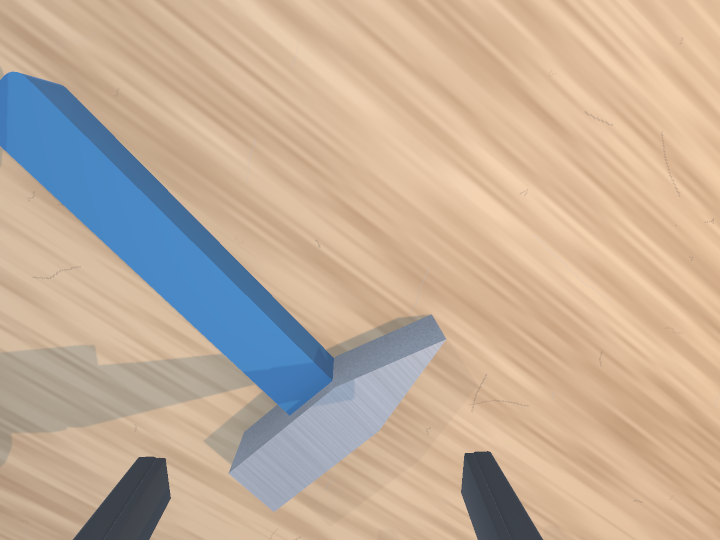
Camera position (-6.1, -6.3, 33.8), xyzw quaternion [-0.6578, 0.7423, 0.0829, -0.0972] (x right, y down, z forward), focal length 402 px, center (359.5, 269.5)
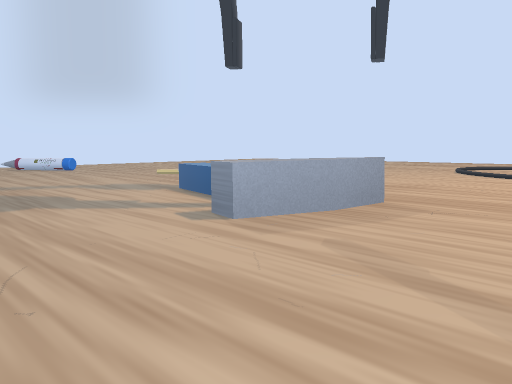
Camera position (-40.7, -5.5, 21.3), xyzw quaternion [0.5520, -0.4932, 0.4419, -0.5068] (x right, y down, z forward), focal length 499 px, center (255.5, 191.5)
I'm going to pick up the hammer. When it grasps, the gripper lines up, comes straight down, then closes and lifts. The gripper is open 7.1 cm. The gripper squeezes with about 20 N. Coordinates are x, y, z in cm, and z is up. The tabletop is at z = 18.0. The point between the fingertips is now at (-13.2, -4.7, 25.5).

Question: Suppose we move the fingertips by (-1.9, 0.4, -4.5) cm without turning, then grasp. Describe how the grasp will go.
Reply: The fingers miss it, and close on air.

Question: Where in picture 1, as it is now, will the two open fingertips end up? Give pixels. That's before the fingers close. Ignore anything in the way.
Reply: (222, 429) and (418, 426)
